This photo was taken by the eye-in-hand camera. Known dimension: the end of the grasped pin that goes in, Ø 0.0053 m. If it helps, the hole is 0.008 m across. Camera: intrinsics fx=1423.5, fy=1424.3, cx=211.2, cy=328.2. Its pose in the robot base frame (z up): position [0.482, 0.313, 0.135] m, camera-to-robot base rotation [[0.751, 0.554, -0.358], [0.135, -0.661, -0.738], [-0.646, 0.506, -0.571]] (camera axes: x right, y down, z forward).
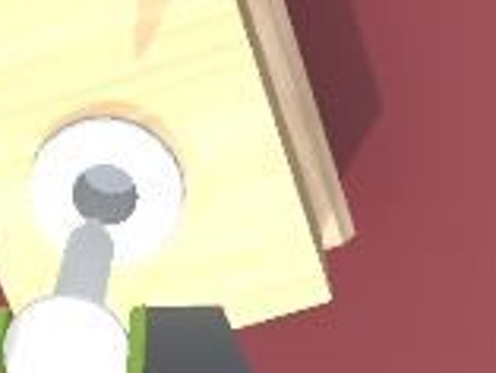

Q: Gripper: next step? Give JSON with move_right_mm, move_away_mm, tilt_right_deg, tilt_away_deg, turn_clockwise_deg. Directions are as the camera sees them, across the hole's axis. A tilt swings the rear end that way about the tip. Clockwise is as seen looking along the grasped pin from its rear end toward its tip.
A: {"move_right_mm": 0.4, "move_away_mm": 0.8, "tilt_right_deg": 0, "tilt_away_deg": 0, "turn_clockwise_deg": 0}

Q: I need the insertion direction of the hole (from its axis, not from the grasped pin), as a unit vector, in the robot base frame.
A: [-0.55, -0.38, -0.74]

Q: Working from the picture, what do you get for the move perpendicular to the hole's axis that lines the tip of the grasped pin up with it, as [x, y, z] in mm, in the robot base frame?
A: [0.5, -0.8, 0.0]
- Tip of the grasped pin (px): [95, 220]
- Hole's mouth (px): [105, 195]
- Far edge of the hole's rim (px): [98, 225]
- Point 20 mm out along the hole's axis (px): [90, 259]
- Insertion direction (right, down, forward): [0.01, -0.43, 0.90]
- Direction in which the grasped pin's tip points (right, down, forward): [0.00, -0.43, 0.90]
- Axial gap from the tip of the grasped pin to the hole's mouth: 11 mm
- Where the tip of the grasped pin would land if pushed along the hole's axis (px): [103, 188]
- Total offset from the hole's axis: 1 mm
